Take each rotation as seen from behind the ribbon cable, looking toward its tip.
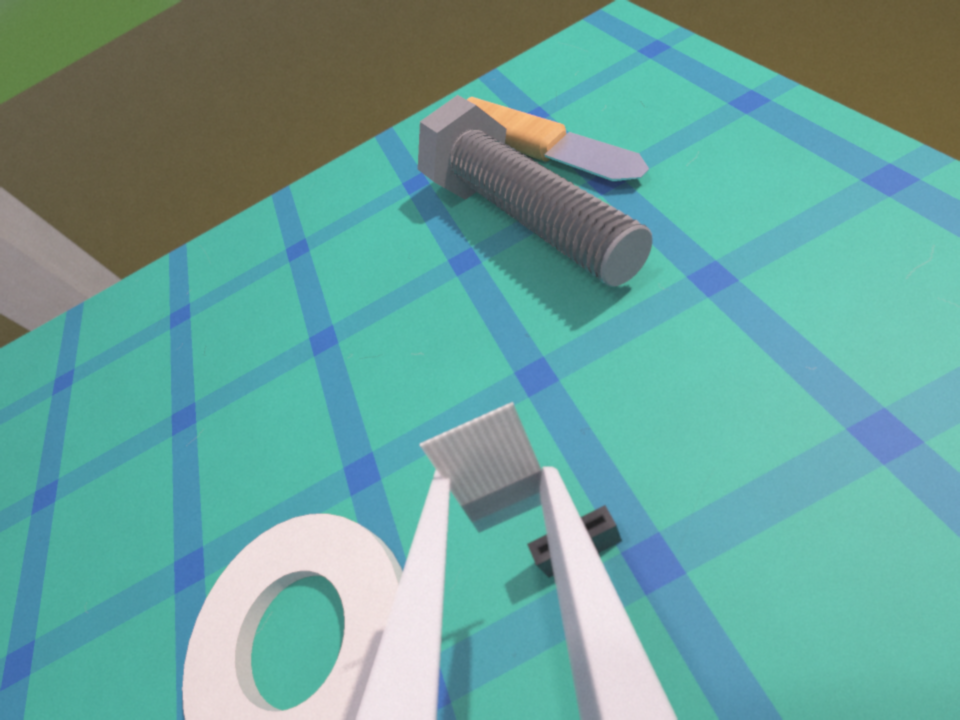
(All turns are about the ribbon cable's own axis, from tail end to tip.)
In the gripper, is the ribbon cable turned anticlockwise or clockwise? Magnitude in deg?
Anticlockwise, 16 degrees
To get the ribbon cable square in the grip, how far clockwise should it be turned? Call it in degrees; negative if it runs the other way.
16
